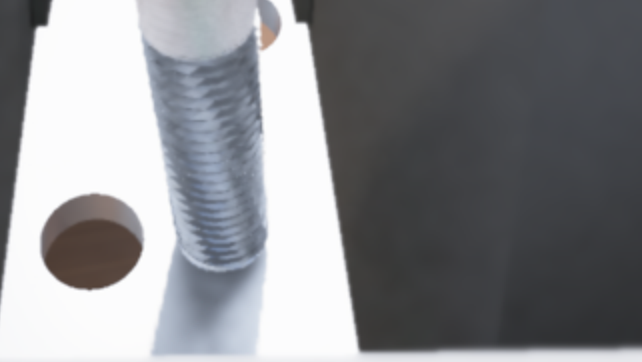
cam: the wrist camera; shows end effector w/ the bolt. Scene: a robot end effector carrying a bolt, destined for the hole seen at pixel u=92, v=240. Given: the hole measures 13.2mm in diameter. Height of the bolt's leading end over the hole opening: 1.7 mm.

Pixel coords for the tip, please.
(222, 228)

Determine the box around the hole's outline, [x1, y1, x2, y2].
[38, 192, 145, 291]

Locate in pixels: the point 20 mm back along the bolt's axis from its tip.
(211, 135)

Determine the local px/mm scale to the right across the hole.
8.1

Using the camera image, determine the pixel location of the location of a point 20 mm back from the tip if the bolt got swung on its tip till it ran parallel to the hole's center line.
(226, 134)

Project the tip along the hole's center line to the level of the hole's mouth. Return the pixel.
(222, 235)

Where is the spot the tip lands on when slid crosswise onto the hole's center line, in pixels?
(91, 233)

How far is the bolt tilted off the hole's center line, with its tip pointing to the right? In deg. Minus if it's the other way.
5

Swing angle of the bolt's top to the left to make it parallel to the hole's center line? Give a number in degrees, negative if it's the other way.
-5

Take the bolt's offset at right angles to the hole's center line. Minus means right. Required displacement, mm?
16.0 mm
